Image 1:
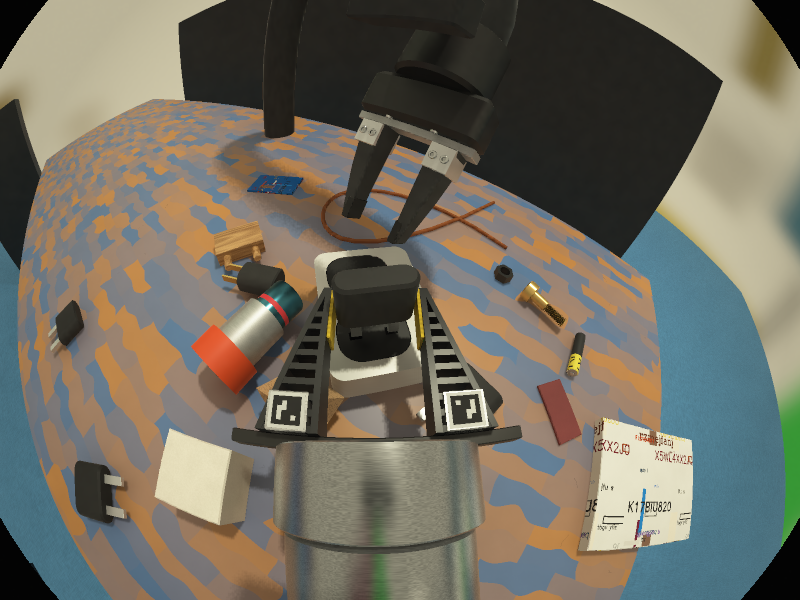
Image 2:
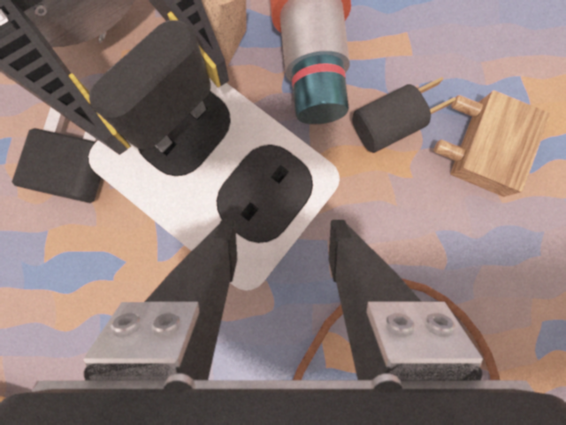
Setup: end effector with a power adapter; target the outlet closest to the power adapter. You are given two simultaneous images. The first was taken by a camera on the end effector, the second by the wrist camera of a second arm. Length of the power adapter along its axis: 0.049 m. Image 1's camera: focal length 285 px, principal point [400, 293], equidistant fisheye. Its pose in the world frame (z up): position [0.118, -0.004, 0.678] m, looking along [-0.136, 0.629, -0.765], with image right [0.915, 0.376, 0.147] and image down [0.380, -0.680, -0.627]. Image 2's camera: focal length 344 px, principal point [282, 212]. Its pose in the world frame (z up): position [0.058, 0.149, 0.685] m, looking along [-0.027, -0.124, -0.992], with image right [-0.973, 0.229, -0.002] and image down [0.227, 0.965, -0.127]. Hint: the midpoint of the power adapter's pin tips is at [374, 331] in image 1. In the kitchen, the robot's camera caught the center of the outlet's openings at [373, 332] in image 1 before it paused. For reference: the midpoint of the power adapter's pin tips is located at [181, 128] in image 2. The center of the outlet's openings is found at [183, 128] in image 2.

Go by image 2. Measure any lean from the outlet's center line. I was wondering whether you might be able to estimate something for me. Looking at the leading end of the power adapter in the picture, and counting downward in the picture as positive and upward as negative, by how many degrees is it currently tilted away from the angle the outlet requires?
+2.7°
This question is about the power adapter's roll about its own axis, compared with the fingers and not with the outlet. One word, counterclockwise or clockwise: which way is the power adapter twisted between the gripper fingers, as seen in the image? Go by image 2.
counterclockwise
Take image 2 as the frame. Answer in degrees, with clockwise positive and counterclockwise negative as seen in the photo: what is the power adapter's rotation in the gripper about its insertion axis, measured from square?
-9.5°
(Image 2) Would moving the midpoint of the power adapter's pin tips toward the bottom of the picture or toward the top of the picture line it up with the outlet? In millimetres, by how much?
0 mm
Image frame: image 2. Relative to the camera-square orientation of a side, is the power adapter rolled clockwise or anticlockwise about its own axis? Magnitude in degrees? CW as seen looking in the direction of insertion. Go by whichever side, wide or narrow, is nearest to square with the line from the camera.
anticlockwise, 15.6°
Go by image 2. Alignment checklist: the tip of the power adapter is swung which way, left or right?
left
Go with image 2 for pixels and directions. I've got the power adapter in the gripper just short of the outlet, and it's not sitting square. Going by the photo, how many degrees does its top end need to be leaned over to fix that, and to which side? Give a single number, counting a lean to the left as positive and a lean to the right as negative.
2.0°
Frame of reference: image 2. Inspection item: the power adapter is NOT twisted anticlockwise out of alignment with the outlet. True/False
True
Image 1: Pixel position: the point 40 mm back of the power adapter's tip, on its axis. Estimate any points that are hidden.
[376, 289]
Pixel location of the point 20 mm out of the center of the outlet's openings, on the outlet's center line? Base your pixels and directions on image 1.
[376, 314]
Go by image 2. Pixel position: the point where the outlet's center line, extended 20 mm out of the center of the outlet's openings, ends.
[169, 110]
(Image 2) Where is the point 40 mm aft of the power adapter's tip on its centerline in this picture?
[152, 80]
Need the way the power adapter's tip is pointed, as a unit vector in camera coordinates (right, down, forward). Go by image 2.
[-0.03, 0.17, 0.98]
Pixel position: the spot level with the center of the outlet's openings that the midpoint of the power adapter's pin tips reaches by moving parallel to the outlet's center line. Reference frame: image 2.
[182, 129]
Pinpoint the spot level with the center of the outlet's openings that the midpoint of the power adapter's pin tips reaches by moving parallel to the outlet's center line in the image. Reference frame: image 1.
[374, 332]
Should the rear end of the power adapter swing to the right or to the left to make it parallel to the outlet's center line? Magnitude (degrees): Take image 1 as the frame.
right, 3.1°
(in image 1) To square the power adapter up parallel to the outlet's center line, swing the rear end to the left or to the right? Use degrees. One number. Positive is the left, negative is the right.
-3.1
